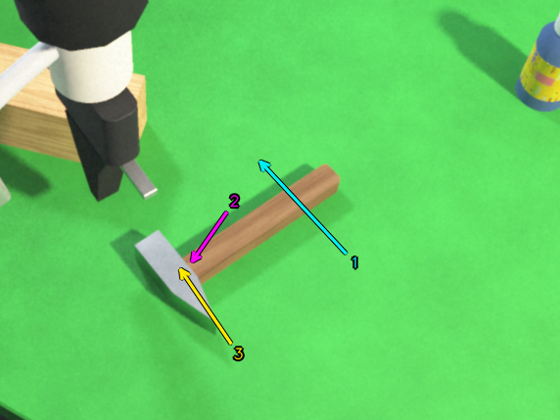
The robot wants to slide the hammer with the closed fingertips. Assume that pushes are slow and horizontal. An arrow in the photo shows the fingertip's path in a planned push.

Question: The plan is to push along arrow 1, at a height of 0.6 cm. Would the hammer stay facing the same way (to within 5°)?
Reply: No
